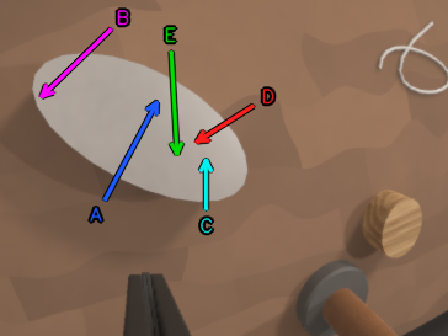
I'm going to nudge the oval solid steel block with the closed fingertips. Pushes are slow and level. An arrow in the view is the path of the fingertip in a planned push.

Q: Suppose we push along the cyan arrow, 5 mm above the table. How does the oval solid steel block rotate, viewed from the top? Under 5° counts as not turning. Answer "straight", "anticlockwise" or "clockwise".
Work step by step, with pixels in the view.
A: The push goes from (206, 209) to (206, 160).
In the view, it goes mostly up.
The center of mass is at (142, 126).
The push's line passes right of the center of mass.
Pushing up, right of the center of mass, turns it counterclockwise.
Answer: anticlockwise
